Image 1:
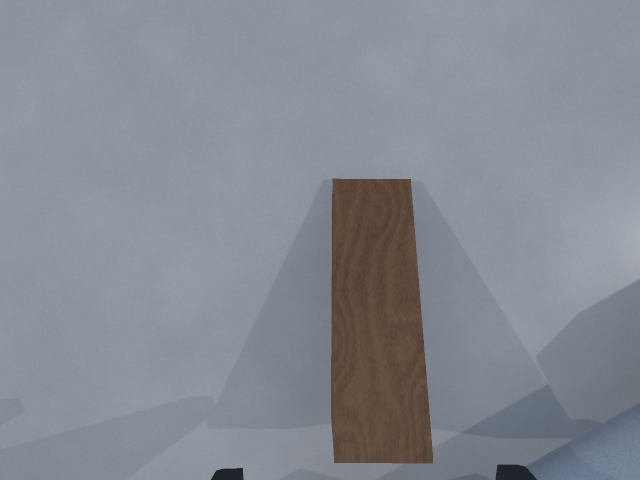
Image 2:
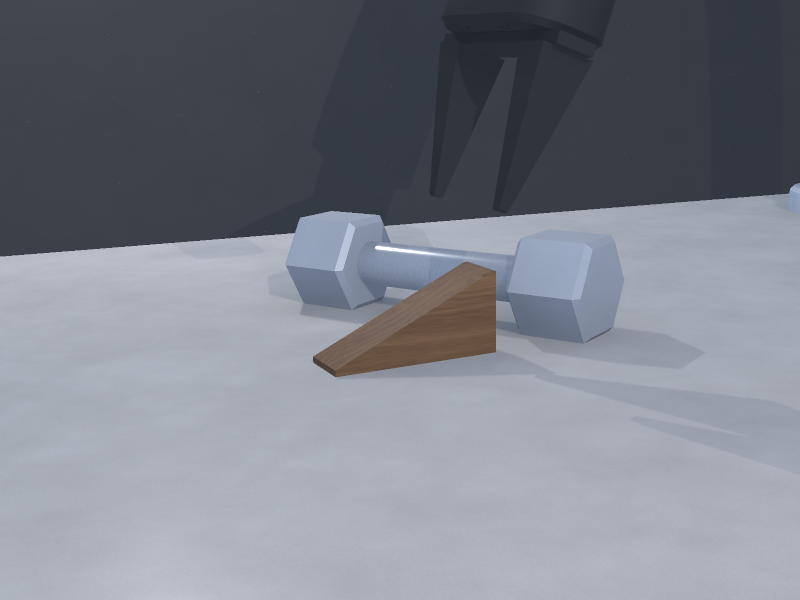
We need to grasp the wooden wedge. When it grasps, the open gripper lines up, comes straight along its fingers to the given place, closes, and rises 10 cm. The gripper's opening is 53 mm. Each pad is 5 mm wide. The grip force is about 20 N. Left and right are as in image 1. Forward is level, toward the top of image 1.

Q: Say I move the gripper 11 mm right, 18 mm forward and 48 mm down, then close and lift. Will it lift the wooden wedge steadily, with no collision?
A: Yes

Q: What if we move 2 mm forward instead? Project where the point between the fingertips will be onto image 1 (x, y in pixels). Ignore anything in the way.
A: [369, 464]

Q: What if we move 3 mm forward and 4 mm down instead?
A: [368, 452]

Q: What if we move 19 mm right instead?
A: [459, 473]

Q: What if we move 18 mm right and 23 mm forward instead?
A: [454, 363]
